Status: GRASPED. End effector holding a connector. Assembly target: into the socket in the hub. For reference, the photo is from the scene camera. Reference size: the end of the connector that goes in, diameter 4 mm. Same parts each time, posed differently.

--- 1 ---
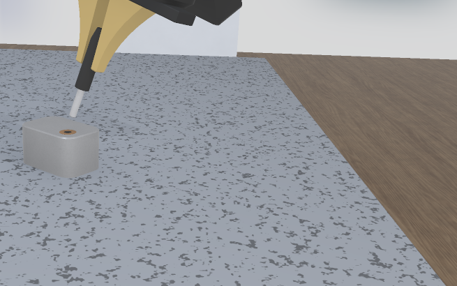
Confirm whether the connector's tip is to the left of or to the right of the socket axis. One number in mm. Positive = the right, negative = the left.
3

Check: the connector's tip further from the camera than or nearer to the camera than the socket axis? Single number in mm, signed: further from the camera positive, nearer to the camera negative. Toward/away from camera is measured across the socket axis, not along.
3

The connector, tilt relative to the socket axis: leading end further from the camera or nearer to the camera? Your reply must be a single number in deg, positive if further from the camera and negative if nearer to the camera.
2.7

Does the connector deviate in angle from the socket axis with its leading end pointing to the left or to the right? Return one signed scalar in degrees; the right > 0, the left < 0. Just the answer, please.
-18.2
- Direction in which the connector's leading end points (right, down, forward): [-0.35, 0.89, 0.30]
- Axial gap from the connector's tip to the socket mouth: 9 mm

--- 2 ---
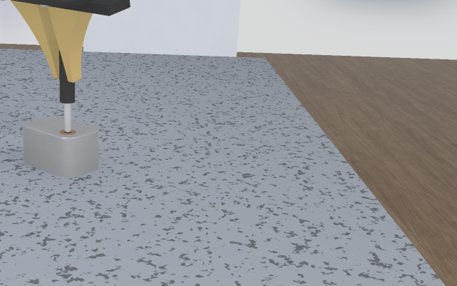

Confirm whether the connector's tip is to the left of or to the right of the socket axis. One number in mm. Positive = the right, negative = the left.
0

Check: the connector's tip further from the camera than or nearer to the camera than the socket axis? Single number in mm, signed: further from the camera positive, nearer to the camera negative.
0

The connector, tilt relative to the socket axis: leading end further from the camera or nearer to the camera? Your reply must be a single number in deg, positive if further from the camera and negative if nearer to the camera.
0.0

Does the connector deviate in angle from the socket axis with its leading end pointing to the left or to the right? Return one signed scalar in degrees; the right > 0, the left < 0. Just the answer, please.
0.0
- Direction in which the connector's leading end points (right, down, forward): [-0.03, 0.95, 0.31]
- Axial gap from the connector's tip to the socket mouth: 0 mm

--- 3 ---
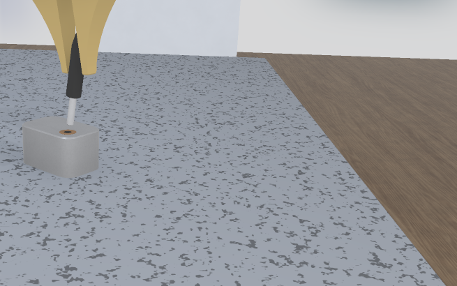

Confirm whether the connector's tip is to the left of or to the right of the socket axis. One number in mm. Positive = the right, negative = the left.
1

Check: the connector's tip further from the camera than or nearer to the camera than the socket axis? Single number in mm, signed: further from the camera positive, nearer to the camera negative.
-2

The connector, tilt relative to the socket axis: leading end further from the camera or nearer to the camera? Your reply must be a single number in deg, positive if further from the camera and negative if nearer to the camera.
7.2

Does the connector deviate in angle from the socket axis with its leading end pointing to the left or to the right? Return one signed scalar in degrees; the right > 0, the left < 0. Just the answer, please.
-6.9
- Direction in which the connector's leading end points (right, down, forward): [-0.17, 0.90, 0.41]
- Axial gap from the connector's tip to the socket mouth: 5 mm

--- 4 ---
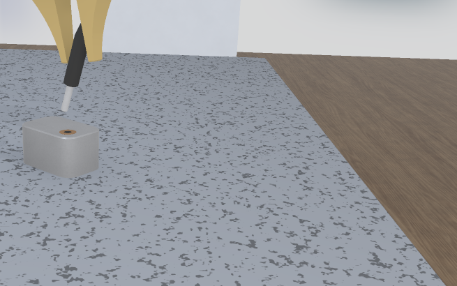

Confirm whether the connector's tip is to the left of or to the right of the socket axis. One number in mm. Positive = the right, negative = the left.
-2

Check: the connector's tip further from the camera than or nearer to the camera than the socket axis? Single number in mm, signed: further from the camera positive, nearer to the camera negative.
2

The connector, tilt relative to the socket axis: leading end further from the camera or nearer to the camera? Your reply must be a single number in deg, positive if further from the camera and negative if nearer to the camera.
14.0

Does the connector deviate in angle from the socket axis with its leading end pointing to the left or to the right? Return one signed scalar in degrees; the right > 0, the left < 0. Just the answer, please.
-12.8
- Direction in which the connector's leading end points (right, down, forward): [-0.29, 0.83, 0.49]
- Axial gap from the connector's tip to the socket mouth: 12 mm

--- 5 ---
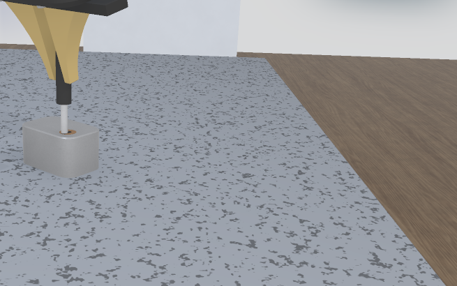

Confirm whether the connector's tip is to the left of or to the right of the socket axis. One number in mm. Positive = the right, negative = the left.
-2

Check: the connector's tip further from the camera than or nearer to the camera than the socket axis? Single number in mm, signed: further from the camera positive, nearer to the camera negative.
-3

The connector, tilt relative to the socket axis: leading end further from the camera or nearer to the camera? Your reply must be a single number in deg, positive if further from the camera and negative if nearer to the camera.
0.0

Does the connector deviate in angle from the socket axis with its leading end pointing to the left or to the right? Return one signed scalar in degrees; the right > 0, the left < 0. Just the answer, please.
0.0
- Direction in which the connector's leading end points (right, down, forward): [-0.03, 0.95, 0.31]
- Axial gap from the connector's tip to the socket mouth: 0 mm

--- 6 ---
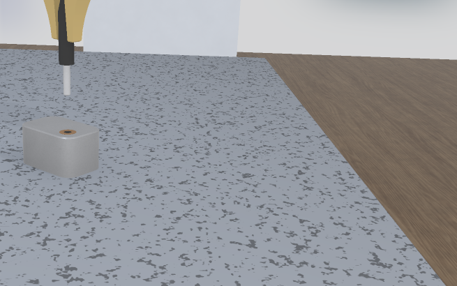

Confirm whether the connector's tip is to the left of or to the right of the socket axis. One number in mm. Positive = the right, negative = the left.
0

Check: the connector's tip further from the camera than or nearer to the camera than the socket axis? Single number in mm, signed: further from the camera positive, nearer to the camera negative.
0

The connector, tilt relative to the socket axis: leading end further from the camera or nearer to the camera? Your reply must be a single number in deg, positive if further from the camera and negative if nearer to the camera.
-0.1

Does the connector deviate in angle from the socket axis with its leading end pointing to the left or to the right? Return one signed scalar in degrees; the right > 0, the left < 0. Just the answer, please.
0.1
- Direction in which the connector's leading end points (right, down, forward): [-0.03, 0.95, 0.31]
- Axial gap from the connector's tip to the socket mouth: 22 mm

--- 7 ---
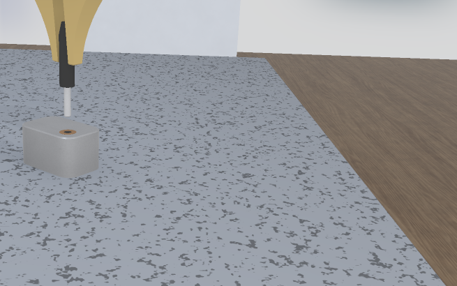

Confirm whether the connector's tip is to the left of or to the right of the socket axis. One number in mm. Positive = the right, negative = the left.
0

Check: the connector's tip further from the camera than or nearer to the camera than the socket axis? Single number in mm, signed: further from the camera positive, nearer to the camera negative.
0

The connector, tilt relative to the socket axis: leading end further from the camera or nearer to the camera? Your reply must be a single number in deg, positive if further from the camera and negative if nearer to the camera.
0.0

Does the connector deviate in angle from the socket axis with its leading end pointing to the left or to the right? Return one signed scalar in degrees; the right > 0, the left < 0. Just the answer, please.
0.0
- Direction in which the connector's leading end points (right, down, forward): [-0.03, 0.95, 0.31]
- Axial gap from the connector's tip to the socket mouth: 9 mm

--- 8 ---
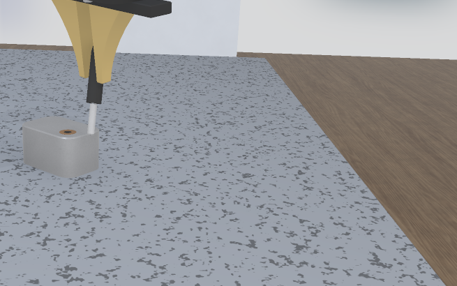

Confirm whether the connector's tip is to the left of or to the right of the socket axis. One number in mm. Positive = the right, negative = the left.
13

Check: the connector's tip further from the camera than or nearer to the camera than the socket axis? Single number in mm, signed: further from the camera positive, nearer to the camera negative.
-11

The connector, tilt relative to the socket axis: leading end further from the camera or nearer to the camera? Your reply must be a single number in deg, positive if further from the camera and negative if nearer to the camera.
-17.9

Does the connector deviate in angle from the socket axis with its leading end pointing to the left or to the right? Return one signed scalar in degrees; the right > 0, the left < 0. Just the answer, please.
-6.1
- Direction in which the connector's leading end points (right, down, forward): [-0.10, 1.00, 0.00]
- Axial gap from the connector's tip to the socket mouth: 2 mm
